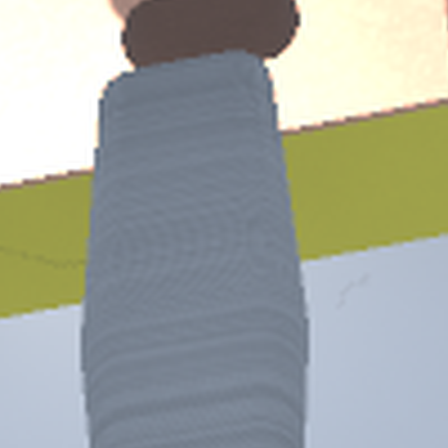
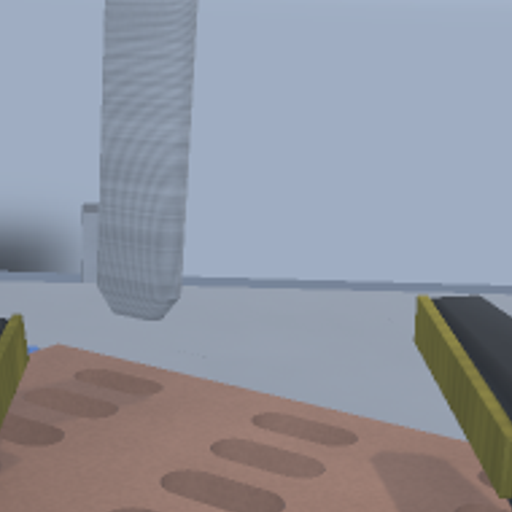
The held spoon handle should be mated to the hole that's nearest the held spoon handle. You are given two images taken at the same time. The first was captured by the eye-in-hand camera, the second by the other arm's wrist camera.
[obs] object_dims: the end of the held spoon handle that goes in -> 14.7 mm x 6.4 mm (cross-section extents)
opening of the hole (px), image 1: [210, 28]
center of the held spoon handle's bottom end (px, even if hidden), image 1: [185, 83]
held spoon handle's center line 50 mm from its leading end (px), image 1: [193, 314]
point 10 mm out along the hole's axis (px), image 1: [212, 61]
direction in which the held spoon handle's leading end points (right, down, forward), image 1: [-0.01, -0.51, 0.86]
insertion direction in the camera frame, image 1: [-0.01, -0.51, 0.86]
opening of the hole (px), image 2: [118, 381]
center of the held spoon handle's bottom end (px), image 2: [137, 315]
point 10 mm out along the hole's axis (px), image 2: [120, 322]
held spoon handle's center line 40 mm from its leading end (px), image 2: [148, 48]
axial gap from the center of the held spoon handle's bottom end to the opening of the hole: 11.5 mm
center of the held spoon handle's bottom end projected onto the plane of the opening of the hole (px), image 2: [134, 383]
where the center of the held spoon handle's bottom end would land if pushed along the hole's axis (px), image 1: [184, 45]

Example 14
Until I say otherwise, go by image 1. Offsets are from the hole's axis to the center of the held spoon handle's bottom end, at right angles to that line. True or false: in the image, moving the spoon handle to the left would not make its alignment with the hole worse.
False

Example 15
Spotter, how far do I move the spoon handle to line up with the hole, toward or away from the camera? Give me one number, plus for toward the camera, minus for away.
+1.3 mm

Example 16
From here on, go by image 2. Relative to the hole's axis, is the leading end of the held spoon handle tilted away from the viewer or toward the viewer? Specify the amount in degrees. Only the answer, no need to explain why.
0 degrees

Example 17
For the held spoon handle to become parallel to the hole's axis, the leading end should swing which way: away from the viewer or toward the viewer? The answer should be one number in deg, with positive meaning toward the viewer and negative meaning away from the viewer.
0

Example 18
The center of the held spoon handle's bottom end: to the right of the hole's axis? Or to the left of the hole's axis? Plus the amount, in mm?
right, 2.7 mm

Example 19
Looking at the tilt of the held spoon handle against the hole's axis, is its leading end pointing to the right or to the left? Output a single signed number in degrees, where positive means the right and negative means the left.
0

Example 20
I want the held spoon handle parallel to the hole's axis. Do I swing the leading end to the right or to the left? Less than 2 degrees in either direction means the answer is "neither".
neither
